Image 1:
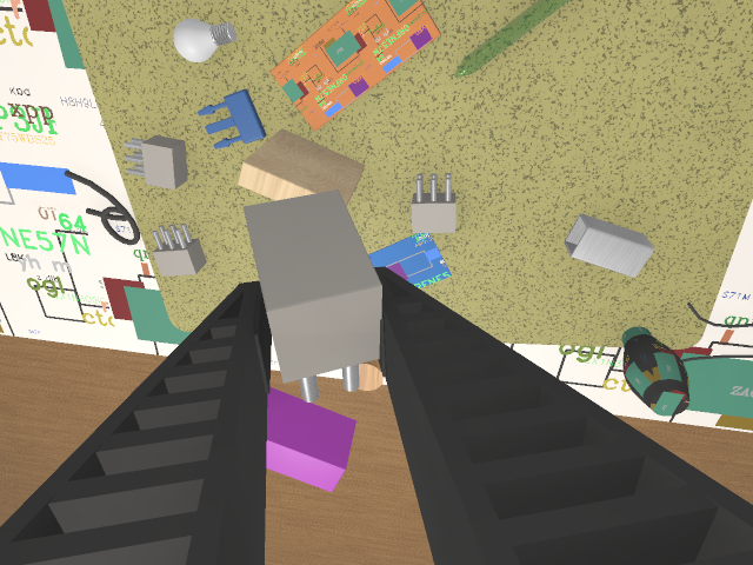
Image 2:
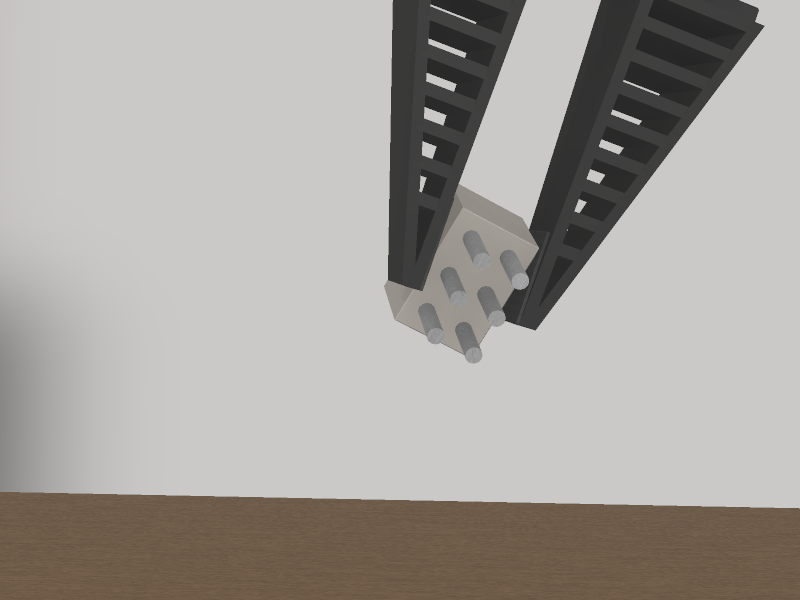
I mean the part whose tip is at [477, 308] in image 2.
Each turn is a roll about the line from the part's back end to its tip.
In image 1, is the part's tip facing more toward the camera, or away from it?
Away

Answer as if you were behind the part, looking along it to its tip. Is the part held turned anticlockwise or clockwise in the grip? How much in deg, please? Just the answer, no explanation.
Anticlockwise, 8°

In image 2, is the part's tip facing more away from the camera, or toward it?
Toward

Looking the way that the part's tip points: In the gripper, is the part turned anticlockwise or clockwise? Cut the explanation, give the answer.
Anticlockwise

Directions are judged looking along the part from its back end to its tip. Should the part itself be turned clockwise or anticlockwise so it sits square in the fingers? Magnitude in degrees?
Clockwise, 8°
